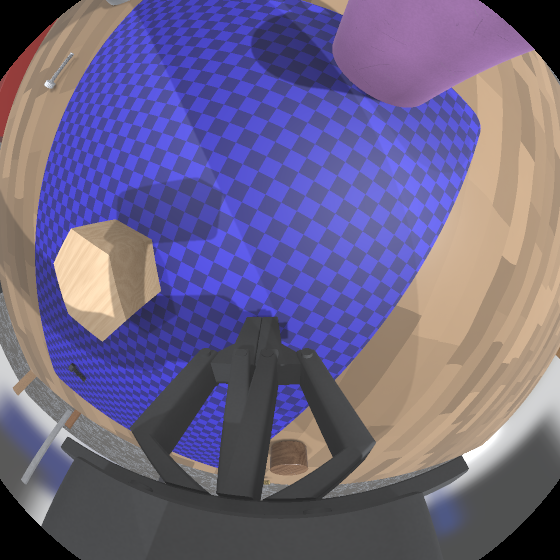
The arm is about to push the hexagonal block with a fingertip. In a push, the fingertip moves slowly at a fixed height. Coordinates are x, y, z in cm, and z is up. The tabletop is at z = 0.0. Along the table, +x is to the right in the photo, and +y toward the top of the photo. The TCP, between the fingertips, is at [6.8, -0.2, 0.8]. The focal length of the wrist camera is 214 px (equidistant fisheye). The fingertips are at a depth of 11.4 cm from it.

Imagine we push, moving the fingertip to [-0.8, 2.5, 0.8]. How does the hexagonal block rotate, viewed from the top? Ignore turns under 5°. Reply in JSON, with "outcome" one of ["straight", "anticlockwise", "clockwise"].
{"outcome": "straight"}

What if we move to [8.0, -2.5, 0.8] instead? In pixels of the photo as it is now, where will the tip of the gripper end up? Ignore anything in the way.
[284, 358]

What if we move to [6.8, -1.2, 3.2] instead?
[259, 371]
